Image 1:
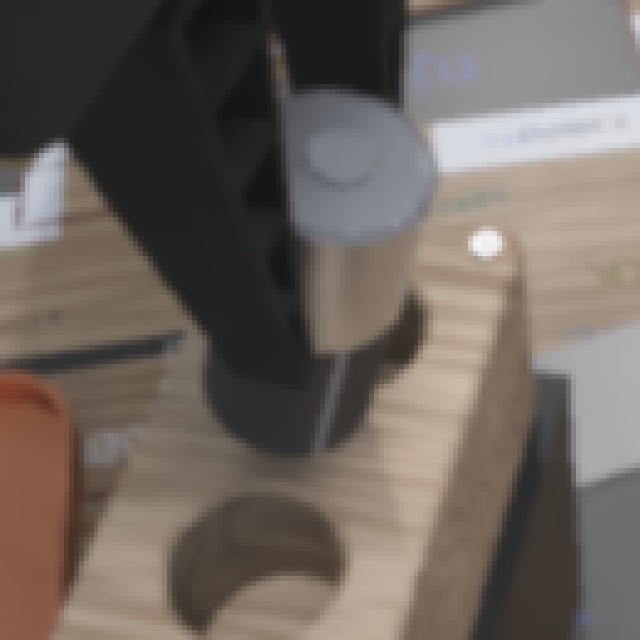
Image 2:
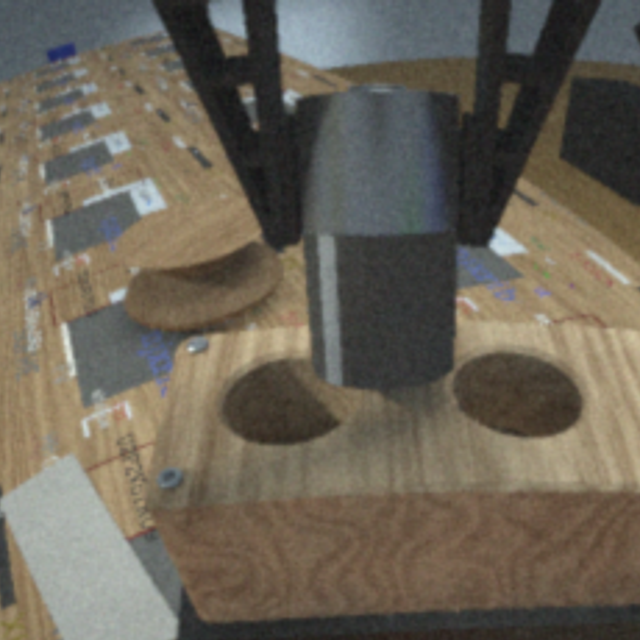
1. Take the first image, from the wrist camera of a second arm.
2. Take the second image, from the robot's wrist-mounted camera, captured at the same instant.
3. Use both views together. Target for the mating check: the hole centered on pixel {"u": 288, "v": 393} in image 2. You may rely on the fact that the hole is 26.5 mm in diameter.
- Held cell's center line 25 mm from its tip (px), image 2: (380, 233)
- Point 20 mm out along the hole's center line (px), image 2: (276, 310)
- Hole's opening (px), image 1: (343, 328)
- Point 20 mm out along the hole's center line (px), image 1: (325, 240)
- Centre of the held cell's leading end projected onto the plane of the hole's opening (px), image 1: (296, 415)
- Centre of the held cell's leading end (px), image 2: (383, 364)
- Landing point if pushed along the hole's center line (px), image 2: (383, 394)

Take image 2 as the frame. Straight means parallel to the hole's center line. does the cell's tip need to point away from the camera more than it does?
yes
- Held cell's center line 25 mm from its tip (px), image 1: (310, 283)

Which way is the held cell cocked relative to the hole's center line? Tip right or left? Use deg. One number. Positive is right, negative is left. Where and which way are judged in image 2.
-1

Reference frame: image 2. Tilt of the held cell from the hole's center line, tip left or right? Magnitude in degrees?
1° left
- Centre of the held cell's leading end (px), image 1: (287, 384)

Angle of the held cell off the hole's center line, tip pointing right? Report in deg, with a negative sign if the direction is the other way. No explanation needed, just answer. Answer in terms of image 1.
-16

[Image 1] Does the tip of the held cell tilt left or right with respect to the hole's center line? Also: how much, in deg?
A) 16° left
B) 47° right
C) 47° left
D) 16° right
A

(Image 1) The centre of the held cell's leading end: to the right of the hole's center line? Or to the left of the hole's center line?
Left

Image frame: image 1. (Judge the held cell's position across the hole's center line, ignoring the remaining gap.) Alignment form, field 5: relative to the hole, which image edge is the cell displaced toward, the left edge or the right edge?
Left edge
